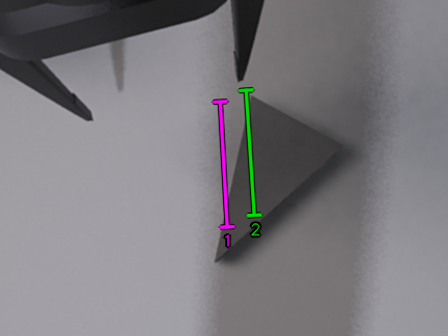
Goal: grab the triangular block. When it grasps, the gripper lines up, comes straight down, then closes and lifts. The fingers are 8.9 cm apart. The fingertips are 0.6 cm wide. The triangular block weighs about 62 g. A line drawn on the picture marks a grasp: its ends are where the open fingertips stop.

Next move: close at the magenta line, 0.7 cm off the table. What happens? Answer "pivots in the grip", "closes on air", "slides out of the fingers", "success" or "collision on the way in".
collision on the way in
